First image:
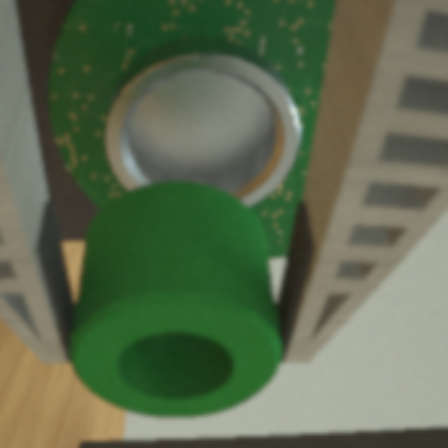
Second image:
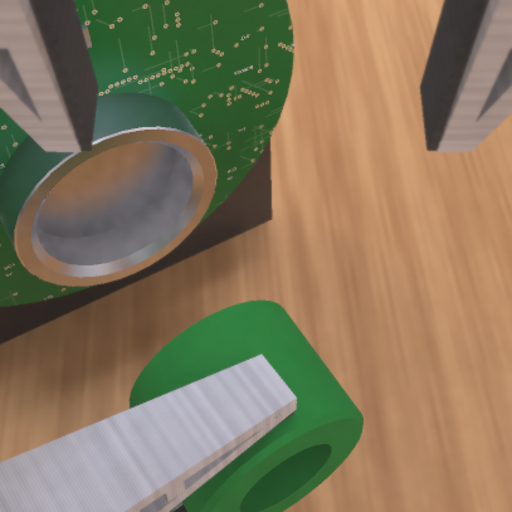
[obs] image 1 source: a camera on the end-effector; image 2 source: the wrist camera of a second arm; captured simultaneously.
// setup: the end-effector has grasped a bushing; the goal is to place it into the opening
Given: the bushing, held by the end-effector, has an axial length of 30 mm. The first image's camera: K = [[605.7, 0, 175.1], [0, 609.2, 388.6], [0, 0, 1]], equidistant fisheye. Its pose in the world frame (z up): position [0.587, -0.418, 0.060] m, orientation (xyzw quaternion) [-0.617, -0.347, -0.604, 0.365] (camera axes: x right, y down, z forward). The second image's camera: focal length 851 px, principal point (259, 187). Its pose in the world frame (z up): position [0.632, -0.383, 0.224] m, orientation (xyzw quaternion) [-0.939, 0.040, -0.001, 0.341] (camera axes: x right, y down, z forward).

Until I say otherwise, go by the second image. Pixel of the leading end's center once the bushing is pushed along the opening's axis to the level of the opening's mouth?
(133, 230)
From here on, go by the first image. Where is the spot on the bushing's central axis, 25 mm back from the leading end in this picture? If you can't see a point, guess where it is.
(175, 348)
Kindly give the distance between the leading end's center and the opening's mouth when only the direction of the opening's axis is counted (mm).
41.1 mm
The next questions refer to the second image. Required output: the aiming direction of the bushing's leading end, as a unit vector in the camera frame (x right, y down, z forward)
[-0.53, -0.66, 0.54]
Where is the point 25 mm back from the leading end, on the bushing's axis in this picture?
(274, 459)
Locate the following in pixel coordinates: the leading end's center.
(211, 363)
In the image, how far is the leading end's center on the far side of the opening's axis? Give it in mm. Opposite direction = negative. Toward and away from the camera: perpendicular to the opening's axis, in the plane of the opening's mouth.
8.4
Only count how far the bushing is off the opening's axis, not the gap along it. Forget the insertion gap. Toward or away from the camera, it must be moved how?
Toward the camera
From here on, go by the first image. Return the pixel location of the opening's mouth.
(203, 143)
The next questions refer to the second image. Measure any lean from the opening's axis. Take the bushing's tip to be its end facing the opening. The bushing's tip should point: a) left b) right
b
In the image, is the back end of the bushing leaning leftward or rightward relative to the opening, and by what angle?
Rightward, 2°
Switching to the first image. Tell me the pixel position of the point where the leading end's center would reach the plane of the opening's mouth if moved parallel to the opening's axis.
(171, 150)
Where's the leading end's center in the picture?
(175, 253)
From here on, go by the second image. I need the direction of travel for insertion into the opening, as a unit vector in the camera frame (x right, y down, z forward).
[-0.49, -0.66, 0.57]
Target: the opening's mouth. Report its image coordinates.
(121, 212)
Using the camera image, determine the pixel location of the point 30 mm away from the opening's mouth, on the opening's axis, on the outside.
(177, 308)
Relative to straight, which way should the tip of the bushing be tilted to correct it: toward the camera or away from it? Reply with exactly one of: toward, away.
away
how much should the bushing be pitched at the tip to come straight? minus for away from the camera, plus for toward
-2°
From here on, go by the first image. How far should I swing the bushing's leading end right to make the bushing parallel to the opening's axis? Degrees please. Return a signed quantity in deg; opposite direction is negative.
-1
